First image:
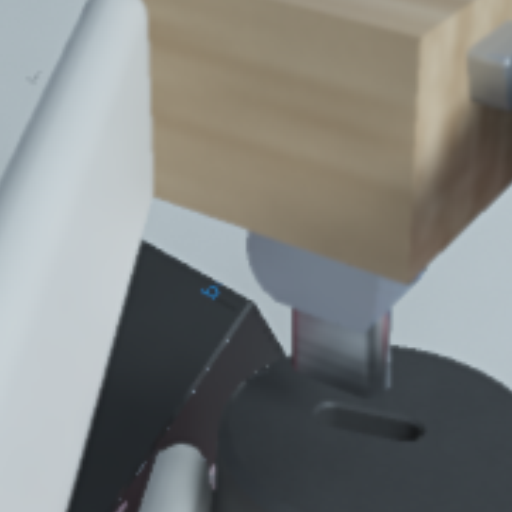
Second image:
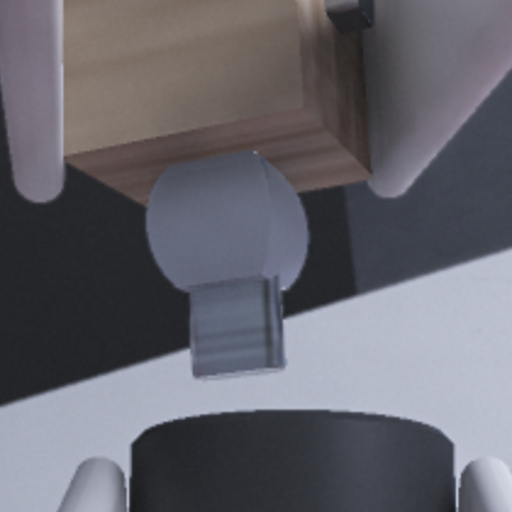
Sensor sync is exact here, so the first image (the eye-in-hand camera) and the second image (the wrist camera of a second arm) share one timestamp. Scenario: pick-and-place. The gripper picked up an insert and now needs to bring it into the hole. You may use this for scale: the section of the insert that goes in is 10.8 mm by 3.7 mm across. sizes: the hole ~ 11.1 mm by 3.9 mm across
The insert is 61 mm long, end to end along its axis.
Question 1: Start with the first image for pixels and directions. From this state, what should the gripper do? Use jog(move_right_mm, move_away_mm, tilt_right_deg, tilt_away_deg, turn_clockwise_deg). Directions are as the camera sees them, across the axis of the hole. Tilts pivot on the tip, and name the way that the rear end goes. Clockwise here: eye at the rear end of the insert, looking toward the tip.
jog(3.6, 3.1, 4, 4, -20)

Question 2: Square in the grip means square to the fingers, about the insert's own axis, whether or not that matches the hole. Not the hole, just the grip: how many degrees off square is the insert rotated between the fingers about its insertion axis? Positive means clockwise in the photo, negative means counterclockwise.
30°

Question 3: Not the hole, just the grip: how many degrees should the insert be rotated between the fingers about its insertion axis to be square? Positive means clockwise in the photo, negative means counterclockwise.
-30°
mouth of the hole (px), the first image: (368, 421)
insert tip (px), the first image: (339, 376)
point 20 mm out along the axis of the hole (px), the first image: (392, 252)
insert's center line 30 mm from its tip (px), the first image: (347, 109)
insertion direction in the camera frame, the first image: [-0.11, 0.92, 0.37]
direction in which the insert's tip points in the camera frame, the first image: [-0.03, 0.90, 0.43]
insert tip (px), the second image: (239, 374)
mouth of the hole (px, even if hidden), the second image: (269, 442)
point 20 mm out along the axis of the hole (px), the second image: (269, 267)
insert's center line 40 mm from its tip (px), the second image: (214, 10)
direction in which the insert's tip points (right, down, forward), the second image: [0.07, 1.00, 0.00]
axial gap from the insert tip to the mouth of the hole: 6.9 mm
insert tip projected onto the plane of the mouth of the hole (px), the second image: (238, 436)
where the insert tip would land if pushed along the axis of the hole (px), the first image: (331, 433)

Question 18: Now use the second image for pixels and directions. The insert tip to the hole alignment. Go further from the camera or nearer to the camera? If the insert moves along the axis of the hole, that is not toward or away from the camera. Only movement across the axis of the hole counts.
further

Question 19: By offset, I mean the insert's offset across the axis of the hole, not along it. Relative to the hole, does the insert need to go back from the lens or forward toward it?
Back from the lens, 3.3 mm.

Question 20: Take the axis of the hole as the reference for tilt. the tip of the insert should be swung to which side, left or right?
left

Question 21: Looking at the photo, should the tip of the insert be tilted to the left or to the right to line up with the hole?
To the left.
